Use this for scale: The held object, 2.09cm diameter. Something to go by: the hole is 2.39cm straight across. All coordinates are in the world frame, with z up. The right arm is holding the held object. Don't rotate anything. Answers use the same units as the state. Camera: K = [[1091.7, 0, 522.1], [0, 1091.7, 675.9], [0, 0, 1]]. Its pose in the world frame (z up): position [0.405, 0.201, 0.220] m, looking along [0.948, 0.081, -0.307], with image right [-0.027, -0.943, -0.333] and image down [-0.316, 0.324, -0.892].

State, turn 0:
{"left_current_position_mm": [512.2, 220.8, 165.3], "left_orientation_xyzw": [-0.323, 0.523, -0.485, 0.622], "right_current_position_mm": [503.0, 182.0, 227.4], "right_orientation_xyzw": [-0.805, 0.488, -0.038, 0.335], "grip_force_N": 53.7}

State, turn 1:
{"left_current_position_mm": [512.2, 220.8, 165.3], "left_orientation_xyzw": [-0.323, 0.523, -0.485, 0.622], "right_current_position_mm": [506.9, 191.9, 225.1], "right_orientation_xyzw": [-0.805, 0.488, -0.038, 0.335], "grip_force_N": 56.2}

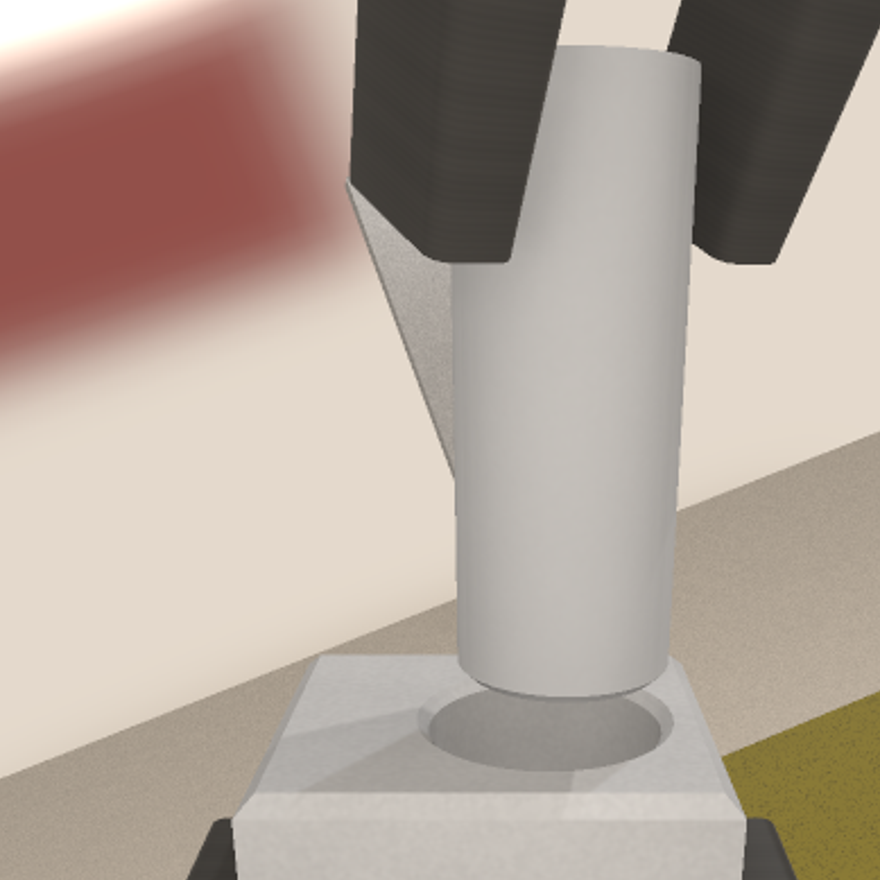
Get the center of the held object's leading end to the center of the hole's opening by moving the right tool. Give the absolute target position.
[508.2, 195.3, 220.3]
